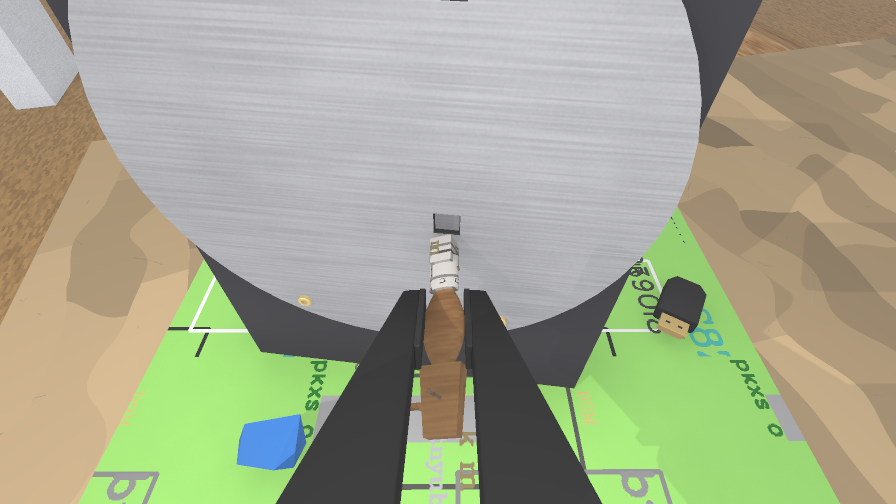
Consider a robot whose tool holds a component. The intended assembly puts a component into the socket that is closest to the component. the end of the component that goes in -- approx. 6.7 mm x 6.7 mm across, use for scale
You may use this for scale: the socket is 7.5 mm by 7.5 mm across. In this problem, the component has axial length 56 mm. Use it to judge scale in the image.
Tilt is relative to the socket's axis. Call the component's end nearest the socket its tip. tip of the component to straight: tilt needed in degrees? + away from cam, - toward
+10°

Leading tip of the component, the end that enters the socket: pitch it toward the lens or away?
Away

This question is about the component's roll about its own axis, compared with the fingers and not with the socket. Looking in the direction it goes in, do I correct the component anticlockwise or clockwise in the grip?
clockwise

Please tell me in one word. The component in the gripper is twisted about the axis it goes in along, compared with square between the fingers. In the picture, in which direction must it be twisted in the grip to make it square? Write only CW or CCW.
CW

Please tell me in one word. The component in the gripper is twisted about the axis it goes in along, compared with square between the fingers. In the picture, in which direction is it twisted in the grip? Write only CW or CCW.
CCW

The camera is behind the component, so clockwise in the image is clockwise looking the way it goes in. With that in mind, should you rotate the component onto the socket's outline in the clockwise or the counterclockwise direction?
Rotate it in the clockwise direction.

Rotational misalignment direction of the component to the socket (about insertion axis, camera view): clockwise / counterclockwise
counterclockwise

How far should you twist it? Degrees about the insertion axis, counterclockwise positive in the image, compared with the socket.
-21

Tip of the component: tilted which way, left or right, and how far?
8° to the left

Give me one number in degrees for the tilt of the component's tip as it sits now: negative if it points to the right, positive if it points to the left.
+8°

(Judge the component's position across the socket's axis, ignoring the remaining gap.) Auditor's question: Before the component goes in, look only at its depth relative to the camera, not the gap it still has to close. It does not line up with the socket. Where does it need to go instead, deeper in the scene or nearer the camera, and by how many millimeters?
Nearer the camera, 6.4 mm
